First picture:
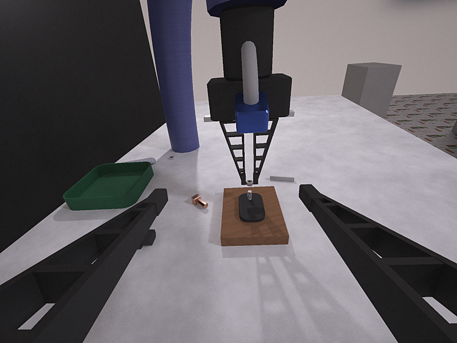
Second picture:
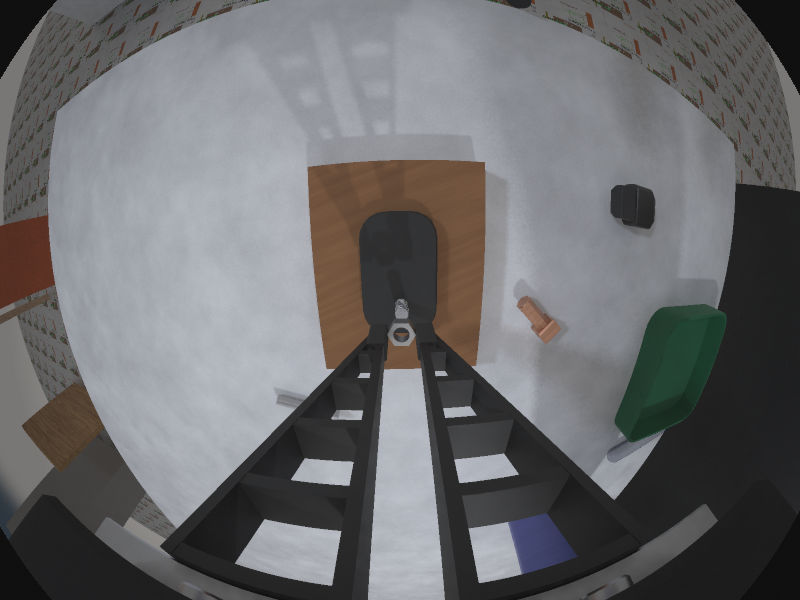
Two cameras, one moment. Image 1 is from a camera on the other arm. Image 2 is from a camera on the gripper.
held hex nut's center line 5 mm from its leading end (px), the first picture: (249, 181)
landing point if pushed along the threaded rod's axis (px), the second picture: (401, 319)
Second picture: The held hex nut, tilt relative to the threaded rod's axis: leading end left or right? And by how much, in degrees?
right, 3°
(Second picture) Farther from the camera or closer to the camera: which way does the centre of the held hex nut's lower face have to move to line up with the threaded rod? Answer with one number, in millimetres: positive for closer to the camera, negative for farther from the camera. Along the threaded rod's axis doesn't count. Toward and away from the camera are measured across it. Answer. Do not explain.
2.3
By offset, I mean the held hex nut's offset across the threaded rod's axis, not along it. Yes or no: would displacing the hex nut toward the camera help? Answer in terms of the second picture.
Yes
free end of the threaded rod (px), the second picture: (401, 314)
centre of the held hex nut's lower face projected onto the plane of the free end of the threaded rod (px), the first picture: (249, 190)
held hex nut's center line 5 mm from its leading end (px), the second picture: (401, 334)
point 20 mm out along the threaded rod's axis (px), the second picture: (402, 334)
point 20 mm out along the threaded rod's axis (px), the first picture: (249, 179)
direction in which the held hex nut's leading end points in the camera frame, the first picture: [0.01, 0.88, 0.48]
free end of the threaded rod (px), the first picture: (249, 191)
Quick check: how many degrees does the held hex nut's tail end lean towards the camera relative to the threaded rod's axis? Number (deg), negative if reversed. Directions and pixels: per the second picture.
-1
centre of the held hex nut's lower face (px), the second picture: (402, 329)
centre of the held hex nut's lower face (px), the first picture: (249, 184)
